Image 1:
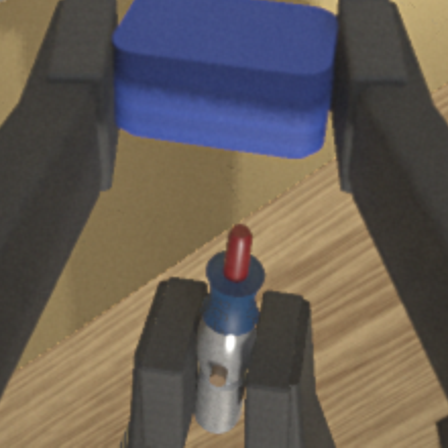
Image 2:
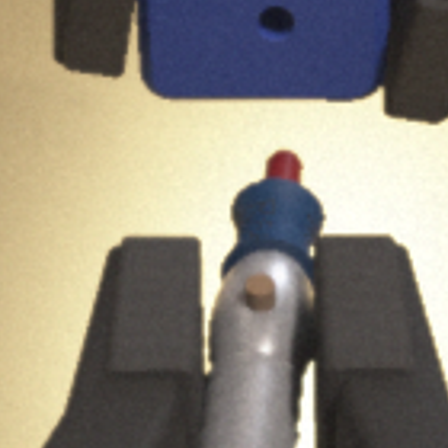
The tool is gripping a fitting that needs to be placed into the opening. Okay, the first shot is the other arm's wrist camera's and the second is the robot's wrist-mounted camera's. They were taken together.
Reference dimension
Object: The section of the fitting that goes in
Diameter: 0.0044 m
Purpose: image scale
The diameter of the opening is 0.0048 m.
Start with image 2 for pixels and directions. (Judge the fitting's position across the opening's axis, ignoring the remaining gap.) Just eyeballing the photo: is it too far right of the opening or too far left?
It's too far right.
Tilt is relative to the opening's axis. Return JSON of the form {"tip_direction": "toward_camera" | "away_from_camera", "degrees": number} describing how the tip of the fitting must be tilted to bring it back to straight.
{"tip_direction": "away_from_camera", "degrees": 4.0}
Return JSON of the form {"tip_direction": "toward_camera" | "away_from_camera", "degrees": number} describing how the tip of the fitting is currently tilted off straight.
{"tip_direction": "toward_camera", "degrees": 4.0}
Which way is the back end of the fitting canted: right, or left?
It's canted left.
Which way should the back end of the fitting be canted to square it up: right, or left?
It should be canted right.
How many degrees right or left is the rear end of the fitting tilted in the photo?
3.9° left.
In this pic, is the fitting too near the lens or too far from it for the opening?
Too far
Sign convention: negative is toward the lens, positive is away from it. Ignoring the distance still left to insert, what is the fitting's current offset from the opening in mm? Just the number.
4.5
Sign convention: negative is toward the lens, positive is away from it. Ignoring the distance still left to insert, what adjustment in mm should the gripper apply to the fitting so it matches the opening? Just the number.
-4.5
